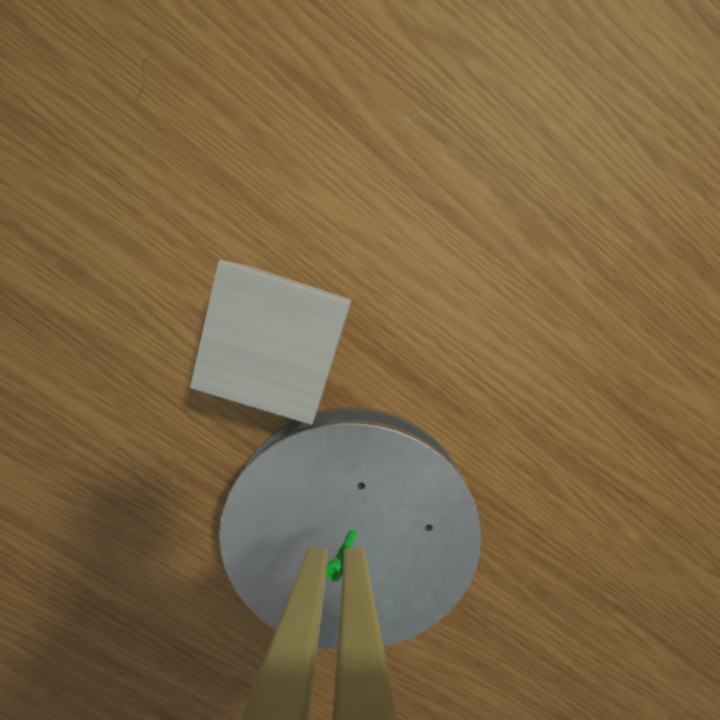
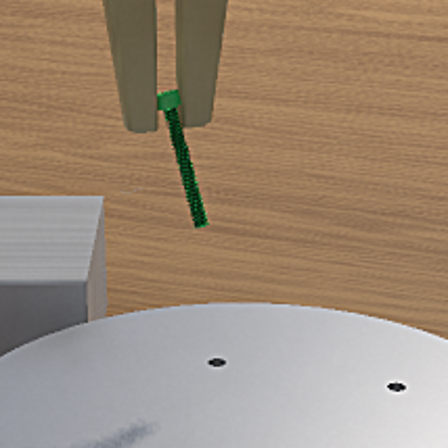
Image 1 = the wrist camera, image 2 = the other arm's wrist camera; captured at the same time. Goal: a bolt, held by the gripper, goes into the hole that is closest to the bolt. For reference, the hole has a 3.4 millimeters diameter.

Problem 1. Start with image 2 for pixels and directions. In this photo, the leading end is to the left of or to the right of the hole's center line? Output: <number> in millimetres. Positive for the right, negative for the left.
-2.5
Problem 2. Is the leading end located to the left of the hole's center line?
Yes
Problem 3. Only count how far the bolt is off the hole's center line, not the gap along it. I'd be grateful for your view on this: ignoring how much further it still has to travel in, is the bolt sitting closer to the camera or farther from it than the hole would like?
closer
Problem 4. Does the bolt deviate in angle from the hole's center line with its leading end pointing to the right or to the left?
Right
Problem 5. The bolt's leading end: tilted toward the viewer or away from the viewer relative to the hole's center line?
Toward
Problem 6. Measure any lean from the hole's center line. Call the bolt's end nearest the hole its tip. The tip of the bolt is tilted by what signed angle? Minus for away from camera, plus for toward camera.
+13°
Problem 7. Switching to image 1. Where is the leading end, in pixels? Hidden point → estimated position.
(352, 533)
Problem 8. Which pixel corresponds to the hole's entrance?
(361, 486)
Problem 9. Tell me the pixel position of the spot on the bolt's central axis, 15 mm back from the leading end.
(342, 554)
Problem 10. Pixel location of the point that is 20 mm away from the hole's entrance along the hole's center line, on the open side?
(361, 517)
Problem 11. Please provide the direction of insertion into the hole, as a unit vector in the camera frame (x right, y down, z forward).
[0.00, -0.22, 0.97]
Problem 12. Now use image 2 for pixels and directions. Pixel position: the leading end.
(201, 226)
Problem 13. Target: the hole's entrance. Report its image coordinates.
(216, 362)
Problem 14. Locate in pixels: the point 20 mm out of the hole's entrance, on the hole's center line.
(215, 266)
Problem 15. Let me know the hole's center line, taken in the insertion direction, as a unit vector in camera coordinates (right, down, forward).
[0.02, 0.93, 0.38]
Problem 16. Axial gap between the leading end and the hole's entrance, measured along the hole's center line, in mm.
28.5 mm
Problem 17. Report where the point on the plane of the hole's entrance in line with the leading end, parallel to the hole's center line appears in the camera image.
(203, 364)
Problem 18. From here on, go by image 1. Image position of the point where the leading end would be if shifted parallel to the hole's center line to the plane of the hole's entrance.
(354, 486)
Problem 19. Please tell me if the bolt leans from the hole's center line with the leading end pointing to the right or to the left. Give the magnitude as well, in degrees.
10 degrees right
